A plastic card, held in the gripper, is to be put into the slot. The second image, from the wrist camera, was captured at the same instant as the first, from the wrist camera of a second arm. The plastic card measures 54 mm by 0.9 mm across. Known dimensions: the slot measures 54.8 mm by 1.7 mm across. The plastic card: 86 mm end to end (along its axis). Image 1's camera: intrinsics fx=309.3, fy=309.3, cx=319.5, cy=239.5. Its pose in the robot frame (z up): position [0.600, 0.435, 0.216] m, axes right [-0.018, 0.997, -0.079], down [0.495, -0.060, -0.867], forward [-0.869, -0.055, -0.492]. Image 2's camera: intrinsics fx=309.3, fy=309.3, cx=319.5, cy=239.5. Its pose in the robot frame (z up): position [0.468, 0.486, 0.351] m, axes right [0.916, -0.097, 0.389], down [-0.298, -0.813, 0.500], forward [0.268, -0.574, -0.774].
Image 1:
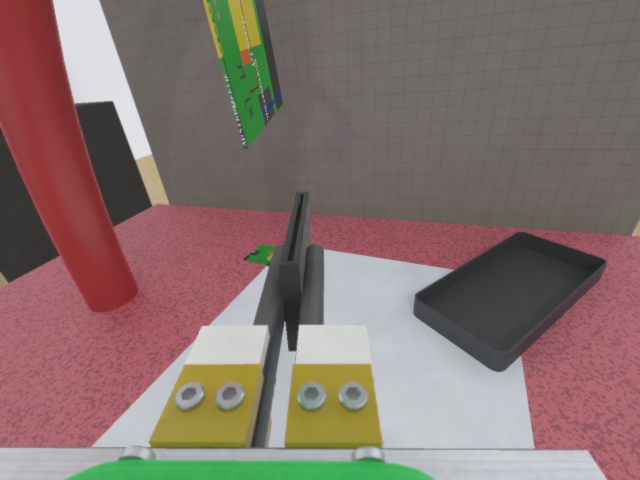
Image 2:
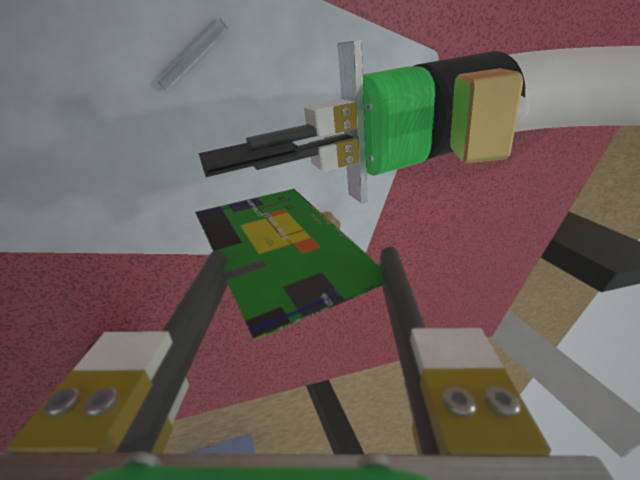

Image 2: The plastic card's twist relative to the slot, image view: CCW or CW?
CW

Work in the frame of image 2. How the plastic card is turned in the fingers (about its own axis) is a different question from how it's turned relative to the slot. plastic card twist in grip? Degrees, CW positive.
+3°

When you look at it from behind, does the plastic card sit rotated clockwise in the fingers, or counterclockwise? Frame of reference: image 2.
clockwise

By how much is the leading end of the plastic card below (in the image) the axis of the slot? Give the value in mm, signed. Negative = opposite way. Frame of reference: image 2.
11

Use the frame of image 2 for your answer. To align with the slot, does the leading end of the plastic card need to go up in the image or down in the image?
Up

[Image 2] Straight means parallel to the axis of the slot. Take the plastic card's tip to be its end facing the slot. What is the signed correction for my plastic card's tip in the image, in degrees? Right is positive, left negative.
7°

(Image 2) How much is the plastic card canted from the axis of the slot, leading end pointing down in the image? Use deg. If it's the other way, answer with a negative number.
-5
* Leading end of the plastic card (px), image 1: [267, 122]
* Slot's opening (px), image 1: [297, 219]
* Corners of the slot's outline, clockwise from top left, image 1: [300, 193], [303, 193], [292, 258], [287, 258]
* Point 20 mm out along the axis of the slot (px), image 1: [293, 167]
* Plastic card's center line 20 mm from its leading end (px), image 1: [253, 58]
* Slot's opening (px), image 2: [253, 161]
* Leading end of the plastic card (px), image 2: [247, 199]
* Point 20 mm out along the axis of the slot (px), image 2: [261, 170]
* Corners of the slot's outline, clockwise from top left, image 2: [208, 170], [294, 150], [294, 152], [209, 173]
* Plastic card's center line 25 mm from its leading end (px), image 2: [264, 221]
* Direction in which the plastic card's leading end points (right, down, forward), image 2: [-0.49, -0.51, 0.71]
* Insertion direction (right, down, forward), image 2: [-0.38, -0.46, 0.80]
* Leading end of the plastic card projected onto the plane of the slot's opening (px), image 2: [237, 181]
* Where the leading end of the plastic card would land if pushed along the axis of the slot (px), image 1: [276, 206]

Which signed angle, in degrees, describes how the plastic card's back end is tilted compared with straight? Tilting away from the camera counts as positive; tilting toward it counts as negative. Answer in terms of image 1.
-5°

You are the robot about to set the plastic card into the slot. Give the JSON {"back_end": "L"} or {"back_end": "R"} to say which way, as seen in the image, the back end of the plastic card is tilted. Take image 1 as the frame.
{"back_end": "L"}
